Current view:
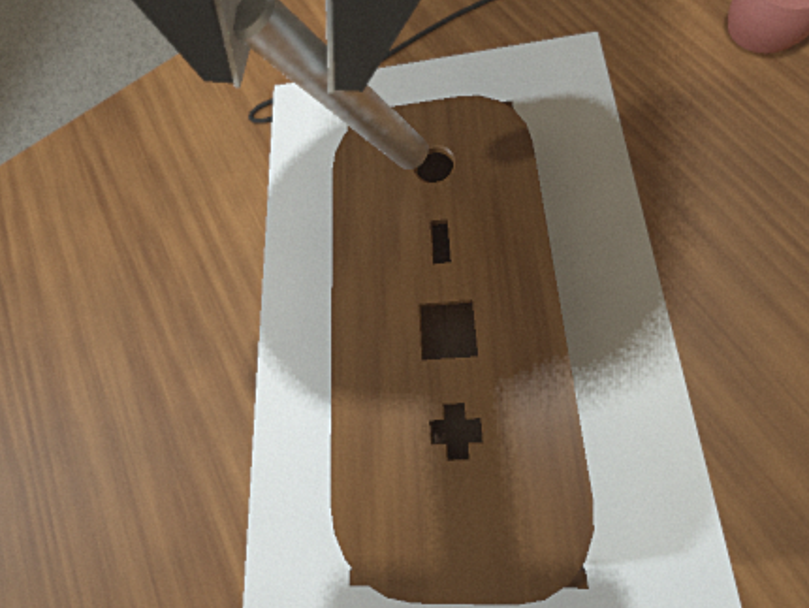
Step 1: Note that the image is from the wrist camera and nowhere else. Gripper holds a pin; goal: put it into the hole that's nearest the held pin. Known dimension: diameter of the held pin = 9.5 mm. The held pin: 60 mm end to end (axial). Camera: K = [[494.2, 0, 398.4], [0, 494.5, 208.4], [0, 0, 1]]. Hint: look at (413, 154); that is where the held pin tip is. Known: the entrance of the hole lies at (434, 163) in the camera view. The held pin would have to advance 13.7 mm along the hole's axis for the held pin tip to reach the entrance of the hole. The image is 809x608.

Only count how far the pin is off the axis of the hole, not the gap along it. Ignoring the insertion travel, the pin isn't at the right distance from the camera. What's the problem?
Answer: It's too close to the camera.
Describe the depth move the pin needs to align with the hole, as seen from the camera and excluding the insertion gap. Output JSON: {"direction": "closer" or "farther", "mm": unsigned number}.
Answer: {"direction": "farther", "mm": 2.4}
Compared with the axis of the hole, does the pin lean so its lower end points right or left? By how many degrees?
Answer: Right, 17 degrees
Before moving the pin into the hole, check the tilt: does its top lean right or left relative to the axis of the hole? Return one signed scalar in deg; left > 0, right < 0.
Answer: 17
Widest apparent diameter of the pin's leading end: 28 px
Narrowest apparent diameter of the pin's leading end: 22 px
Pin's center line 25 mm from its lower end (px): (362, 109)
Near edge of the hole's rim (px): (439, 180)
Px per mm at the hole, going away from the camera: 3.1
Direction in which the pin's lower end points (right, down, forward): [0.48, 0.30, 0.82]
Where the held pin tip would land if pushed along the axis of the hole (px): (421, 176)
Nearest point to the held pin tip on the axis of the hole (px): (427, 140)
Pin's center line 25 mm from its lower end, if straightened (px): (393, 100)
